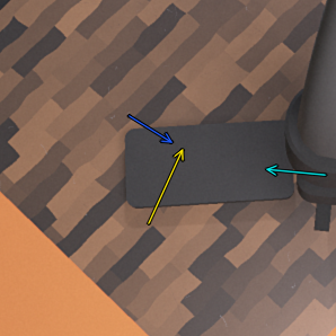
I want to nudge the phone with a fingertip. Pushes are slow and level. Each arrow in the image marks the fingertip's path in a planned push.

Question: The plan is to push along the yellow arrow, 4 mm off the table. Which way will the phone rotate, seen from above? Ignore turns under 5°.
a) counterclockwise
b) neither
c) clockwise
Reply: c

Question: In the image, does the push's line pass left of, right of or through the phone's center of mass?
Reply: Left of it

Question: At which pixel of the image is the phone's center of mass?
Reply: [209, 164]

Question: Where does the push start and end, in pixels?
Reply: From [148, 223] to [182, 150]
